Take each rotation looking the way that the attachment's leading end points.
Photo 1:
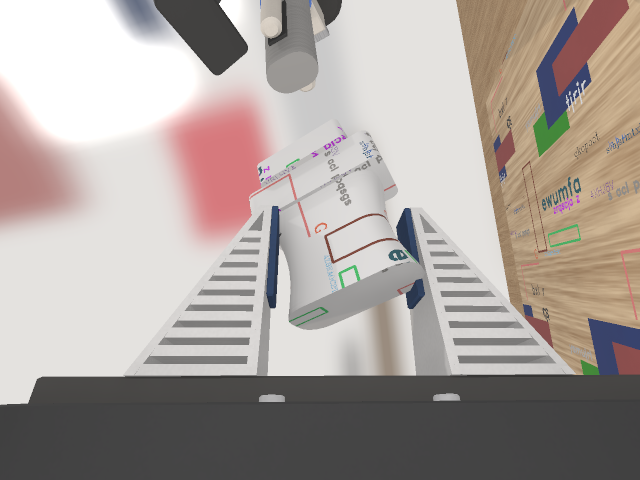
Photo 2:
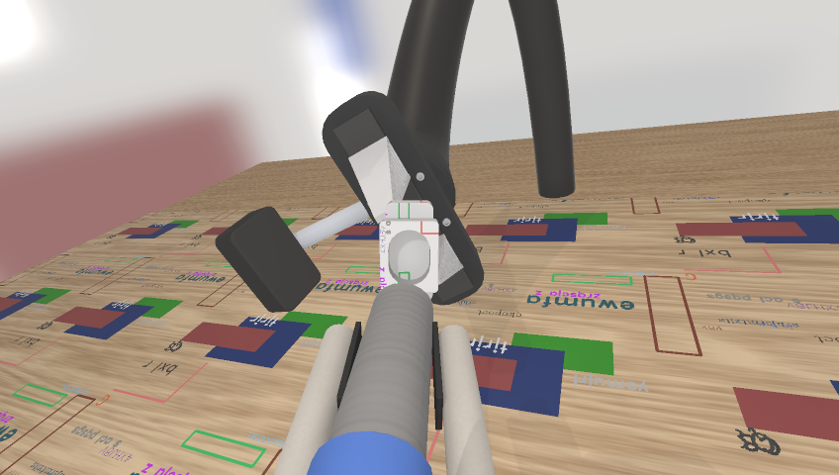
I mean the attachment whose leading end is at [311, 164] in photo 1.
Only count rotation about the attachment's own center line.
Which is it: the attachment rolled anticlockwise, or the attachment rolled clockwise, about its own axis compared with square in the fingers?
anticlockwise

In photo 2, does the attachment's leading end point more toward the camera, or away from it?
toward

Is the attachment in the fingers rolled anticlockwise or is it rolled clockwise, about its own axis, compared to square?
anticlockwise
